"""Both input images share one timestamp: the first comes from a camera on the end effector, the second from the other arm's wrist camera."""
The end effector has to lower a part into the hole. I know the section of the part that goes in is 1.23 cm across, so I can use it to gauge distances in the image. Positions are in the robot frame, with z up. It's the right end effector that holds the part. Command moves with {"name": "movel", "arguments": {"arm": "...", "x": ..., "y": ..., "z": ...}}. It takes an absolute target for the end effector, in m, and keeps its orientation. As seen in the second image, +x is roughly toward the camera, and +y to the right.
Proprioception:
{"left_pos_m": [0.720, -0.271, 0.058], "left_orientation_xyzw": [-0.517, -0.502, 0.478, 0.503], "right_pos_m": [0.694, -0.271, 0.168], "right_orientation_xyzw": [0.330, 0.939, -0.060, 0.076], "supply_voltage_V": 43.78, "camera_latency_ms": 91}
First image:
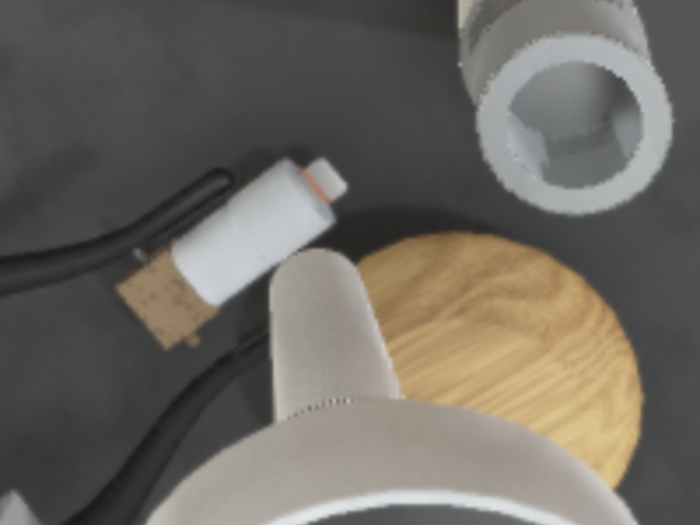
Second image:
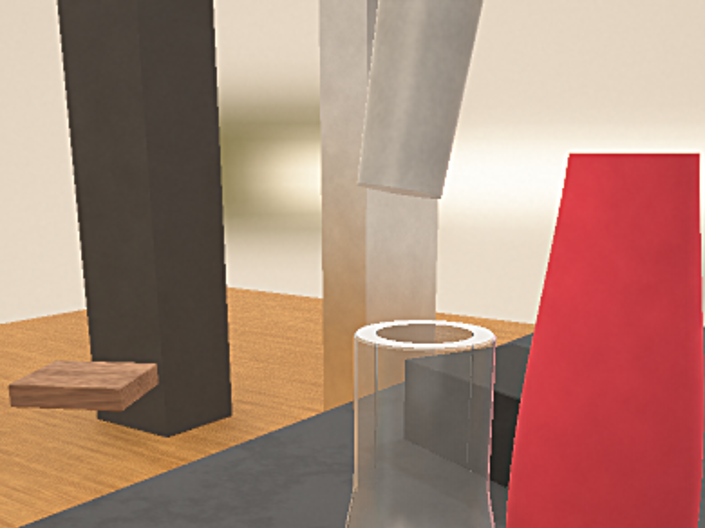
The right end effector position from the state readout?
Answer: [0.694, -0.271, 0.168]
